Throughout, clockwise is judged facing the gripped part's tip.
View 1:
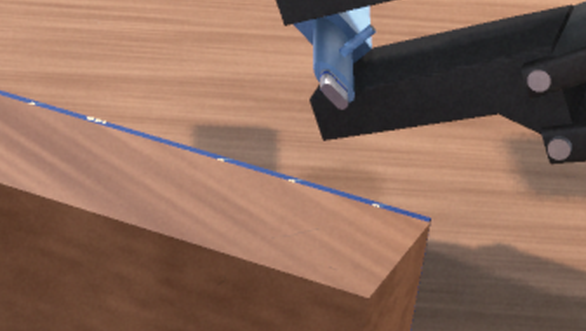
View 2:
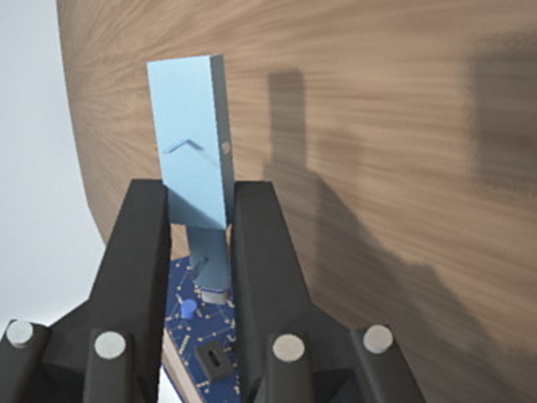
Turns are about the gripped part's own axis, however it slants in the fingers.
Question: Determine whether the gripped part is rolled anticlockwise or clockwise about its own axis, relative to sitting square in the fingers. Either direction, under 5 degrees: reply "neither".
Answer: anticlockwise
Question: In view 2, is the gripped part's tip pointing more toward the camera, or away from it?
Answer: away
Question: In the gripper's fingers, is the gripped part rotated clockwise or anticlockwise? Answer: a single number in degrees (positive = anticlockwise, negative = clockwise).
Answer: 23
